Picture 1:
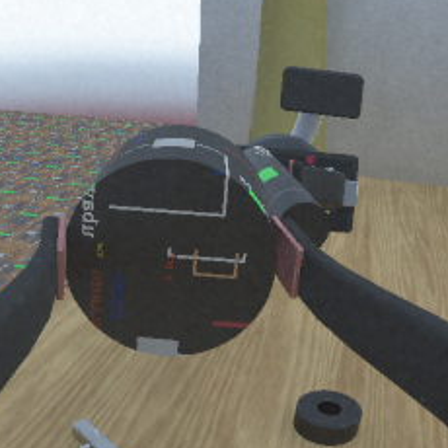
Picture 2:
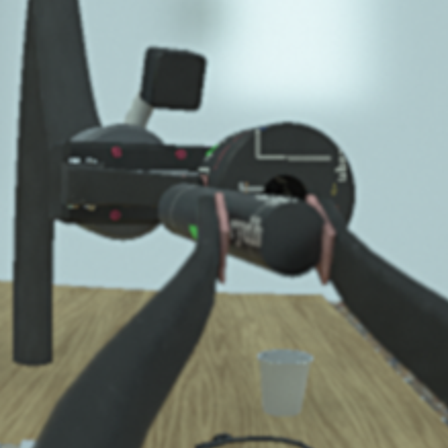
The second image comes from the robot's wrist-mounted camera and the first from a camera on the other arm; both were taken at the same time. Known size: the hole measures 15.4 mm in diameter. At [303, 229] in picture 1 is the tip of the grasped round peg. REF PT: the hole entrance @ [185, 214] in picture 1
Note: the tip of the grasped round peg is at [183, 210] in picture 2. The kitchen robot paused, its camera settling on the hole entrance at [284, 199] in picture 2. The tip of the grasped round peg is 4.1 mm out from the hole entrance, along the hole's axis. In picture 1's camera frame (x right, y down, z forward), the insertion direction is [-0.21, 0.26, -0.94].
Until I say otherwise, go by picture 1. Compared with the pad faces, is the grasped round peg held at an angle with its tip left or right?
Right
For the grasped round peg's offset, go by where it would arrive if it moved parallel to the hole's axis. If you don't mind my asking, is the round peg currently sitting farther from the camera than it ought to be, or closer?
farther
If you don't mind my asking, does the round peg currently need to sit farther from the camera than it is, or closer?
closer
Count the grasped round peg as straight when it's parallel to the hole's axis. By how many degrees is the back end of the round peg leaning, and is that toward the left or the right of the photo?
8°, toward the left.
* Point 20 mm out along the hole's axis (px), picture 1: [189, 192]
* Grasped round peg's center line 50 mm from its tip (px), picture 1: [266, 180]
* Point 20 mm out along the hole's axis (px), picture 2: [307, 202]
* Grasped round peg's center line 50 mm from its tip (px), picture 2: [253, 228]
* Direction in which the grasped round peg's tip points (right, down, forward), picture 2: [-0.29, 0.04, 0.96]
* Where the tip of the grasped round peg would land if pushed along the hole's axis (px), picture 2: [180, 209]
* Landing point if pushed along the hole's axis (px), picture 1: [305, 234]
